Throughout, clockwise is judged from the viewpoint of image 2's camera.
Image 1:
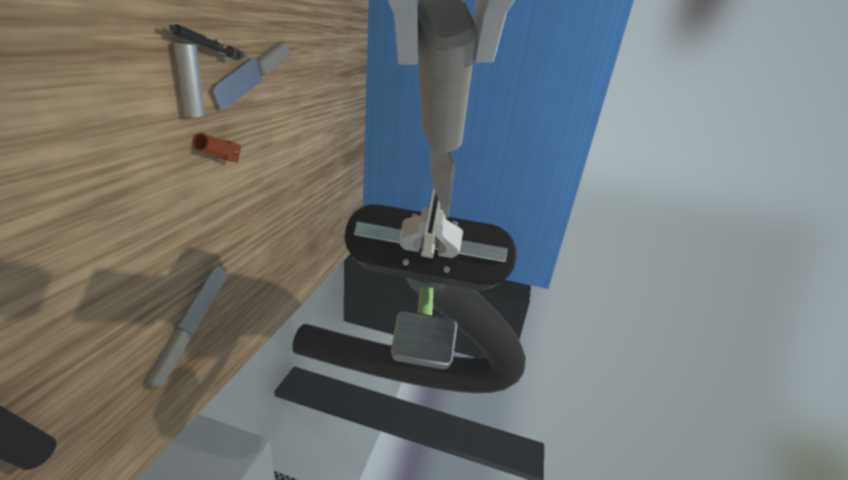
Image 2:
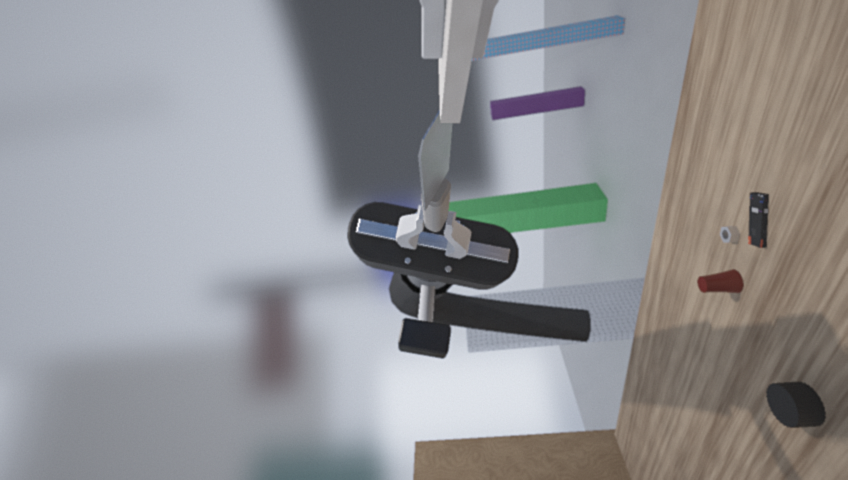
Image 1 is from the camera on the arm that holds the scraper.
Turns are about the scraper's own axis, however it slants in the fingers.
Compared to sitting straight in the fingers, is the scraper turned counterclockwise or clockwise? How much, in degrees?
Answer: 17° clockwise
